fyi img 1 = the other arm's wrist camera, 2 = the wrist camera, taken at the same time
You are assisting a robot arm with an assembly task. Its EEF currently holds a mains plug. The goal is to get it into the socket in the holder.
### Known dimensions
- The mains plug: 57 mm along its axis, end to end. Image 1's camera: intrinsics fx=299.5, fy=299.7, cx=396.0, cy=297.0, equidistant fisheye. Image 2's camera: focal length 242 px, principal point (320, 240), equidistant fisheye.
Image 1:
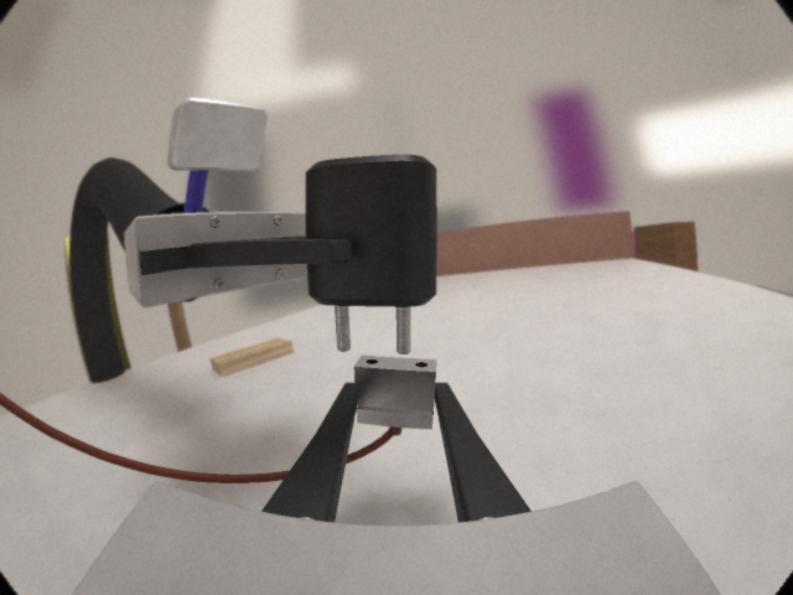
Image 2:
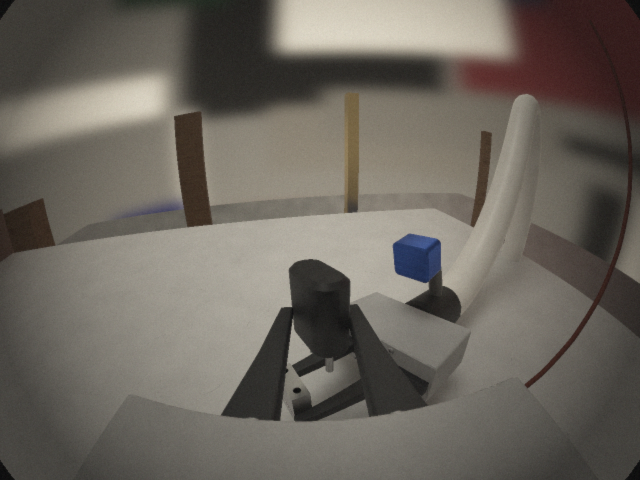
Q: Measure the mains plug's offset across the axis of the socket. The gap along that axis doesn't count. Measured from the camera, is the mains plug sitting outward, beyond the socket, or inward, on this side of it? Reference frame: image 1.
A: Inward

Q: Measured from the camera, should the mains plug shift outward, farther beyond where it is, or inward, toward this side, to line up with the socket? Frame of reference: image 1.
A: Outward

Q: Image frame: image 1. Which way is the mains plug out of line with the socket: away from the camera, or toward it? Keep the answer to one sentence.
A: It is out of line toward the camera.

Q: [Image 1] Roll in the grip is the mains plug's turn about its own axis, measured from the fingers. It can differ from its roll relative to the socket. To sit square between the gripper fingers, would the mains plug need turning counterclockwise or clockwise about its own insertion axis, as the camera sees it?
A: Clockwise

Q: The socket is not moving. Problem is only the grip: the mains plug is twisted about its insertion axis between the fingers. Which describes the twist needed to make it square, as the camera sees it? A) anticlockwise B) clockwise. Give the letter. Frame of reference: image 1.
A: B

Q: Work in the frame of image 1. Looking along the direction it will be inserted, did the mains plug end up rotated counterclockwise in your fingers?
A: Yes

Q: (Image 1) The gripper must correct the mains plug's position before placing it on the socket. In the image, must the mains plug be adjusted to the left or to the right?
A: To the right
